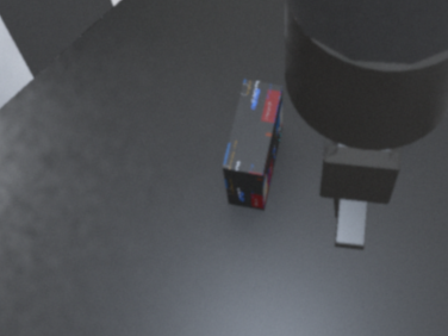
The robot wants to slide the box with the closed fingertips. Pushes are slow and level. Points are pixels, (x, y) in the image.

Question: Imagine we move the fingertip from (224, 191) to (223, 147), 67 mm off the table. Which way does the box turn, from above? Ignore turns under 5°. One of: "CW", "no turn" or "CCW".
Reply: CW
